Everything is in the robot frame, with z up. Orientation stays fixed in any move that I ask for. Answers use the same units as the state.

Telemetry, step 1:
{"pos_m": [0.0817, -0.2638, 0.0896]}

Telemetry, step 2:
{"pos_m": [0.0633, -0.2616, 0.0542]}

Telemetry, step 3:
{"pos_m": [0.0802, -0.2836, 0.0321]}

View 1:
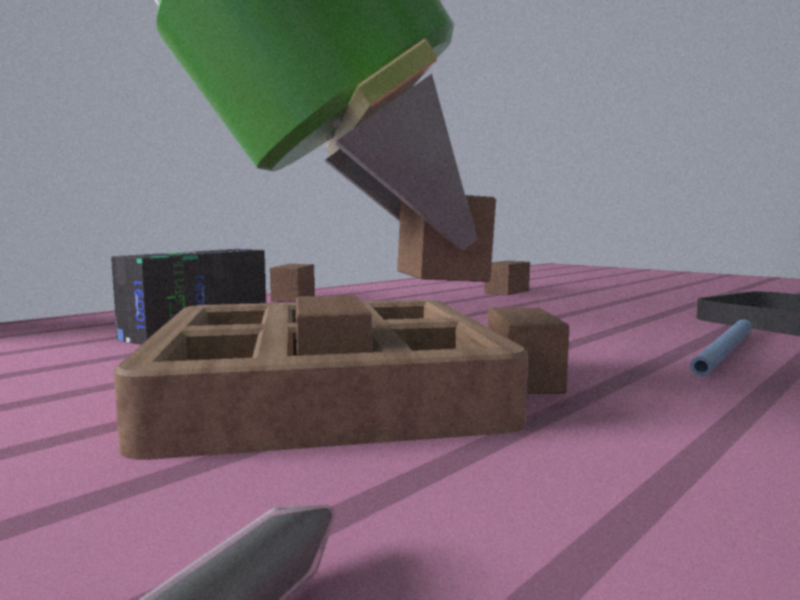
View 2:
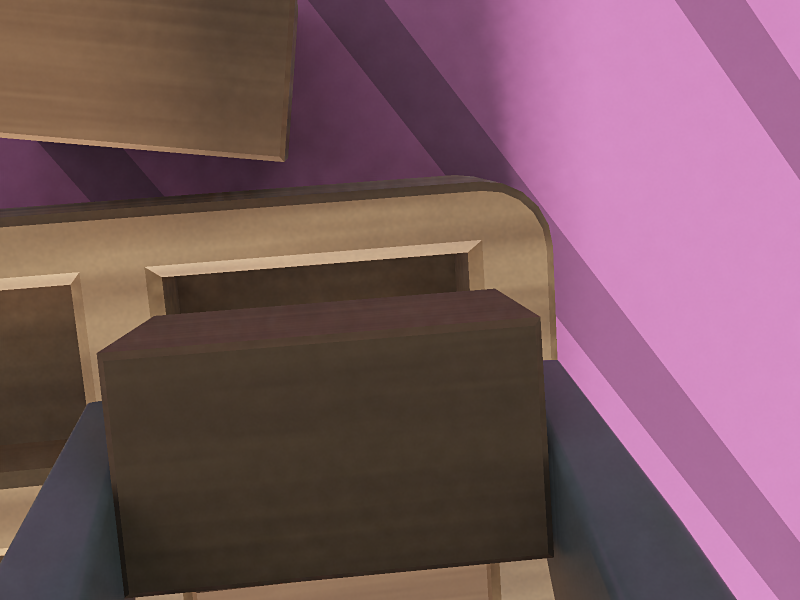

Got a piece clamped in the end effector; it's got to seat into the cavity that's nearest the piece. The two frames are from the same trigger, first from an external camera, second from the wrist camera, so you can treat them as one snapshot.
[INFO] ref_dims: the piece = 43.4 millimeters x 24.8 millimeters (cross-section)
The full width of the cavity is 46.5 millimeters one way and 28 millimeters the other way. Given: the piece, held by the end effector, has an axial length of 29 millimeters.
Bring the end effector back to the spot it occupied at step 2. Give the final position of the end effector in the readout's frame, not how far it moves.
[0.0633, -0.2616, 0.0542]
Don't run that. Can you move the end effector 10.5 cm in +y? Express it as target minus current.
[0.0000, 0.1050, 0.0000]
